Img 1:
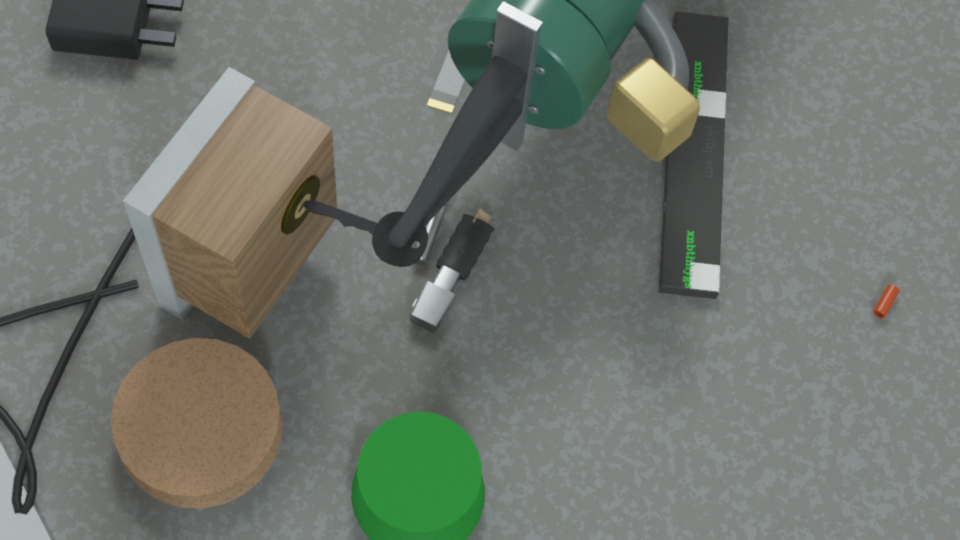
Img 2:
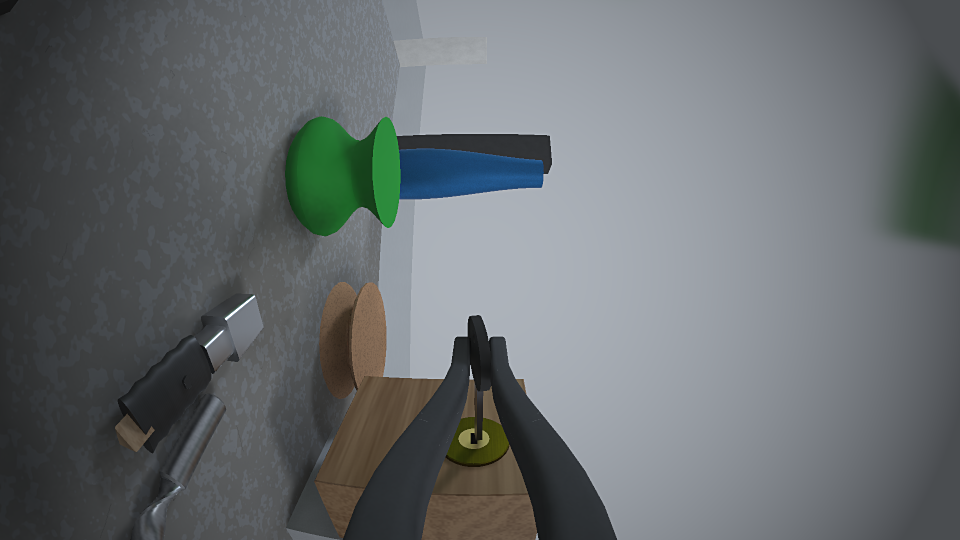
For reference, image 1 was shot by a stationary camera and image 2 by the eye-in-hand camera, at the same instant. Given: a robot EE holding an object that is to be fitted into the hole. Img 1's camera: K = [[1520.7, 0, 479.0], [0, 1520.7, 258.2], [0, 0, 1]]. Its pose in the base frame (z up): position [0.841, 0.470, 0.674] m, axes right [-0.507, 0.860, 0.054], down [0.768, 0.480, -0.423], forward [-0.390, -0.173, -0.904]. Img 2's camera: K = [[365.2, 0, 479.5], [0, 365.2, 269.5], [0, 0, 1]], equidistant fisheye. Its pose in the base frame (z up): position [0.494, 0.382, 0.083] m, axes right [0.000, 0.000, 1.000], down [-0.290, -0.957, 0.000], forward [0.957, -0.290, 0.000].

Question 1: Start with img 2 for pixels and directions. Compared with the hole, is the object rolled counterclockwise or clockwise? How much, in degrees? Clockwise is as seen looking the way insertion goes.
counterclockwise, 11 deg

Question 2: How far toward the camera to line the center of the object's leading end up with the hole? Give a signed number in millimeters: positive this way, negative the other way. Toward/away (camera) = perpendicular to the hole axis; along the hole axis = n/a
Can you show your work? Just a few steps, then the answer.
Img 2: tip at (478, 438), hole at (473, 438)
Img 1: tip at (303, 204), hole at (302, 206)
Let g be the gap along the axis, d the offset away from img 2's camera, and s the offset to the right in img 2
s ≈ 1.6 mm
In img 2 it looks 0.0 mm out along the axis: 0.73 g + 0.69 d - 0.01 s = 0.0
In img 1 it looks -0.1 mm out along the axis: 0.96 g - 0.1 d - 0.27 s = -0.1
Solving: g = 0.3 mm, d = -0.3 mm
Answer: -0.3

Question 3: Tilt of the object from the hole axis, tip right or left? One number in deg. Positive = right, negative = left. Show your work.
Tip at (478, 438)
50 mm back along its center line: (478, 341)
If it were straight, that would be at (477, 327)
The difference has a component of 0.8 px right
At about 3.11 px/mm, that's 0.8 / 3.11 = 0.3 mm
Its back end leans asin(0.3 / 50) = 0° that way
Answer: 0

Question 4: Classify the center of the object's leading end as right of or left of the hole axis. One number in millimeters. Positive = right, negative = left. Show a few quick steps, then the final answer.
Tip at (478, 438), hole at (473, 438)
Gap along the axis ≈ 0.3 mm
Pushed straight in, it lands at (478, 439)
Its miss has a component of 4.1 px right
Scale that way ≈ 2.51 px/mm
Offset = 4.1 / 2.51 = 1.6 mm
Answer: 1.6

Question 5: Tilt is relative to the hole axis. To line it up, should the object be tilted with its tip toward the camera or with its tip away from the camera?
Tilt it 10° with its tip toward the camera.

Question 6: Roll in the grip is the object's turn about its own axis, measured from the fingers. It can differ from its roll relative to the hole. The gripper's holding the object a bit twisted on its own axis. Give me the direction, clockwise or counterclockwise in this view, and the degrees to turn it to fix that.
Clockwise, 11°

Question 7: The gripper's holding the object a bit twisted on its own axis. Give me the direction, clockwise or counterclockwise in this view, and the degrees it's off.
Counterclockwise, 11°
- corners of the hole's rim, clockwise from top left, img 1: (306, 198), (307, 201), (298, 213), (298, 210)
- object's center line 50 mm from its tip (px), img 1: (410, 242)
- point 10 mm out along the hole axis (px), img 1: (321, 217)
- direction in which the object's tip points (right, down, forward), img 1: [-0.93, -0.34, 0.11]
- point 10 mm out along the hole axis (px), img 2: (473, 420)
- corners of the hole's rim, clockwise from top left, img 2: (470, 432), (477, 432), (477, 444), (470, 444)
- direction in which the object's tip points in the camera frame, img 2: [-0.01, 0.89, 0.45]
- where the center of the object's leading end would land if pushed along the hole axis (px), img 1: (302, 203)

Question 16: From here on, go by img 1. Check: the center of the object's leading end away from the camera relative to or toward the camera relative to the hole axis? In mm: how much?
toward, 1.4 mm

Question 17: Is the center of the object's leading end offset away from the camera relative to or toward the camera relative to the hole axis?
toward
